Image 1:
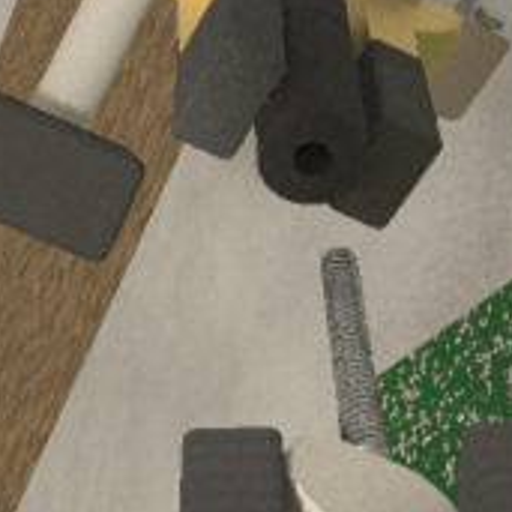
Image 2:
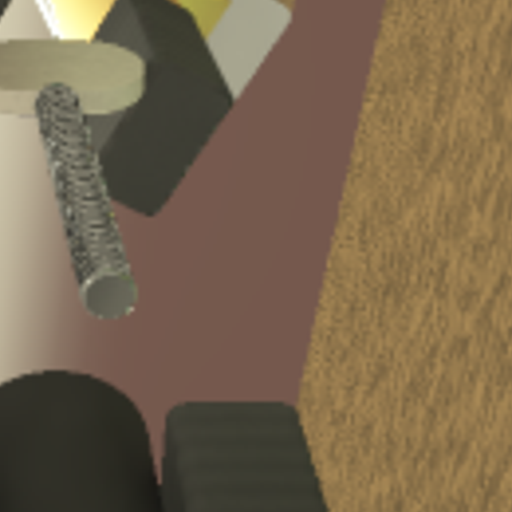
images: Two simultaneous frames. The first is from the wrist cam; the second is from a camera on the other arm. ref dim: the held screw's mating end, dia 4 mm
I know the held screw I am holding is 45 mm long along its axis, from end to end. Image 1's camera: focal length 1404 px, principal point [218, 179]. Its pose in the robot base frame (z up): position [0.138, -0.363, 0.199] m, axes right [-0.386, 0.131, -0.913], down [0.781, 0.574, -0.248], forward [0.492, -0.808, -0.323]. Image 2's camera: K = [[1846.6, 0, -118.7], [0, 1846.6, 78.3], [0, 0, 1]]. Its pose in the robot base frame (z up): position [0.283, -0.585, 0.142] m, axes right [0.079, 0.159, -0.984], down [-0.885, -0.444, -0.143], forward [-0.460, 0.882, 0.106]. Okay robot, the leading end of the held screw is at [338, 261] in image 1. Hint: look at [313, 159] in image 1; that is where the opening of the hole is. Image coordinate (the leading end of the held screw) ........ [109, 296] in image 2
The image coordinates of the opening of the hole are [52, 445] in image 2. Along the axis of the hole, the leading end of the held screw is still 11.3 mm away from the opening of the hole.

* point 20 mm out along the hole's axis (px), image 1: [322, 265]
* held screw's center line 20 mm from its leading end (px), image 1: [354, 372]
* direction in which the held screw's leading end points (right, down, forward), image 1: [0.00, -0.46, 0.89]
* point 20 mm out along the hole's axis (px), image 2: [32, 274]
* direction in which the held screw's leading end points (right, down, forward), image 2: [0.02, 0.39, -0.92]
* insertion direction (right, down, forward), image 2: [-0.01, 0.46, -0.89]
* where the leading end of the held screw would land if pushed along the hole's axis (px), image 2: [127, 396]
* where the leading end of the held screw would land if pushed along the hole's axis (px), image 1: [332, 202]

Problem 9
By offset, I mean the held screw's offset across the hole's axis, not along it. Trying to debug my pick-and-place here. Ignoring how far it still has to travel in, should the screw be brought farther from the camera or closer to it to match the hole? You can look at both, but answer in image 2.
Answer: Farther

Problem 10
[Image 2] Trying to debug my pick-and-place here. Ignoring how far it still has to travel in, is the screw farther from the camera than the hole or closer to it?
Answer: Closer

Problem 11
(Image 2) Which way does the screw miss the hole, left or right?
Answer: right

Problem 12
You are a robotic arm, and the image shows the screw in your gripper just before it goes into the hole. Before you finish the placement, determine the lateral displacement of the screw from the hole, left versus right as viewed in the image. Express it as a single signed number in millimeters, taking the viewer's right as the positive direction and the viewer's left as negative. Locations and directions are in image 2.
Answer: +5.2 mm

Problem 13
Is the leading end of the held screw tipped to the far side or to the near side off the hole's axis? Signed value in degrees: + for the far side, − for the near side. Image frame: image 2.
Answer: -4

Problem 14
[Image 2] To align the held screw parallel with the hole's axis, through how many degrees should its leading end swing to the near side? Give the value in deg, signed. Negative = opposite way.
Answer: -4

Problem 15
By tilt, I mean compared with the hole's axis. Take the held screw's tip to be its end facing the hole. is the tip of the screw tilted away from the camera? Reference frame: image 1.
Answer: yes
